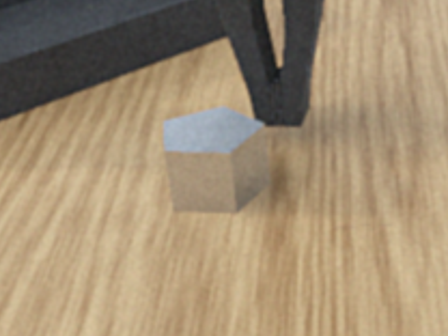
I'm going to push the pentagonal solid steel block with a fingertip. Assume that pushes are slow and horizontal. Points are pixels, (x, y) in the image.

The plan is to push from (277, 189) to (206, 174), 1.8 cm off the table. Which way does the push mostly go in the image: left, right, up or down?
left

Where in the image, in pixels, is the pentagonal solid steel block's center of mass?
(213, 160)

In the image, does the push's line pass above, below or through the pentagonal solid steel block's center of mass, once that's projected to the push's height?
Below it

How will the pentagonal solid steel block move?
It slides, and turns clockwise by about 35° (seen from above).
